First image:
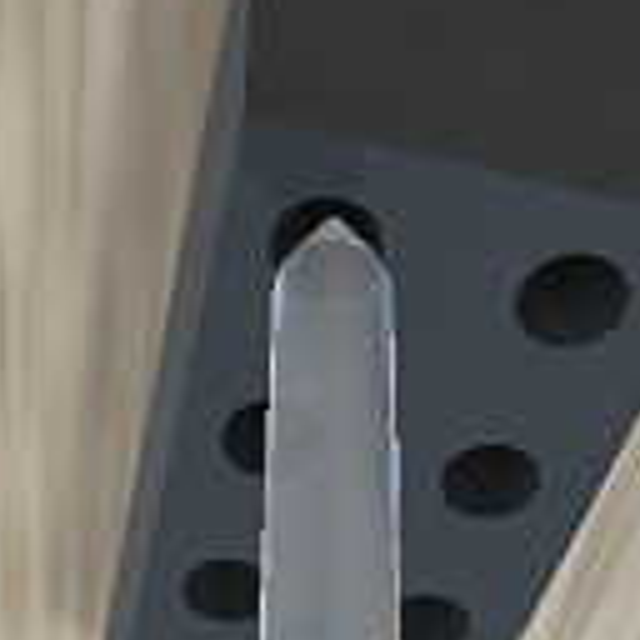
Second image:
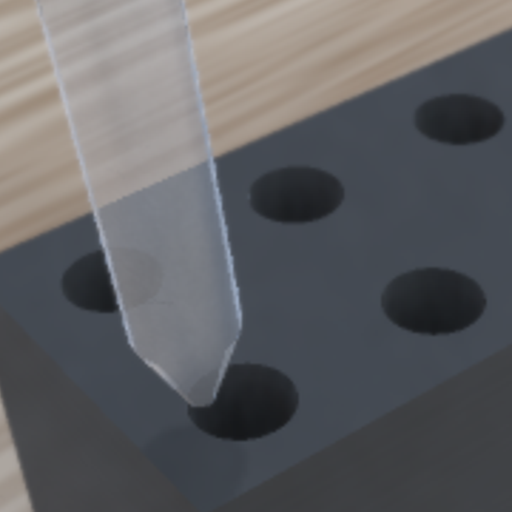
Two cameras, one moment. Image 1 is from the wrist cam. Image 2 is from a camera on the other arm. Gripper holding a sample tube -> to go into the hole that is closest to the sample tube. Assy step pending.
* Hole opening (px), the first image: [327, 249]
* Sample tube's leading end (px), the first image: [333, 231]
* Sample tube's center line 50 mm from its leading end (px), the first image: [331, 529]
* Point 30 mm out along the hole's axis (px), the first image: [324, 429]
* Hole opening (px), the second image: [242, 400]
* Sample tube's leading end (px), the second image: [201, 397]
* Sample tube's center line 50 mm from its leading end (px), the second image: [117, 30]
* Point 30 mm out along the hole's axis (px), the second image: [220, 201]
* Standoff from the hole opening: 4.7 mm
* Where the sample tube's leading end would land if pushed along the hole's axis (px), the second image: [205, 425]
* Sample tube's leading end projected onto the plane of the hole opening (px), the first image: [334, 204]
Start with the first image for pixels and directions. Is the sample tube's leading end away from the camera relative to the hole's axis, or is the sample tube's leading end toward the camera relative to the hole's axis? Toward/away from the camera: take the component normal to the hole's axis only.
Toward
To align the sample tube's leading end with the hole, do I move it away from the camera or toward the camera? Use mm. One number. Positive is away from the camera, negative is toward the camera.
6.1
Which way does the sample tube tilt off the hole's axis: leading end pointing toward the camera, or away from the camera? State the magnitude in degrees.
Away, 5°
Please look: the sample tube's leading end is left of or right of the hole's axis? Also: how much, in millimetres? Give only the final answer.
Right, 0.8 mm
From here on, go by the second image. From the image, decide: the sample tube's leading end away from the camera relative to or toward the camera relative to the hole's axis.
Toward
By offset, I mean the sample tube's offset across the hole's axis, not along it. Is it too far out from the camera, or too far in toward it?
Too far in toward the camera, 3.6 mm.
